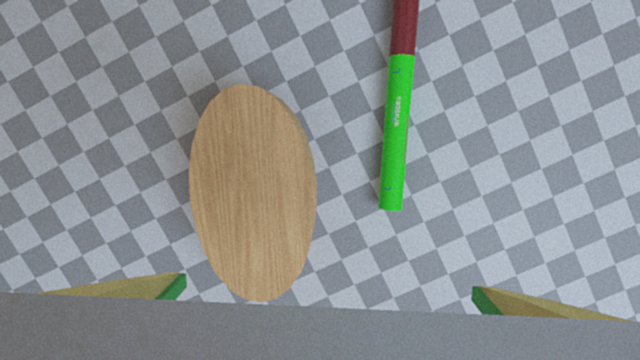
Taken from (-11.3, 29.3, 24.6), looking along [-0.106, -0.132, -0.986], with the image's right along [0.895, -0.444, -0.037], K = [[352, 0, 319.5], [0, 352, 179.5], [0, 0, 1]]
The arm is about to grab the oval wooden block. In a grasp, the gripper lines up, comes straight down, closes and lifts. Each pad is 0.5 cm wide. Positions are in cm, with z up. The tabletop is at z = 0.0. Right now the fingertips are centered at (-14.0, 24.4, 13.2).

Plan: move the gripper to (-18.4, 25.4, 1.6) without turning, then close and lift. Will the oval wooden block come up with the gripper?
Yes.
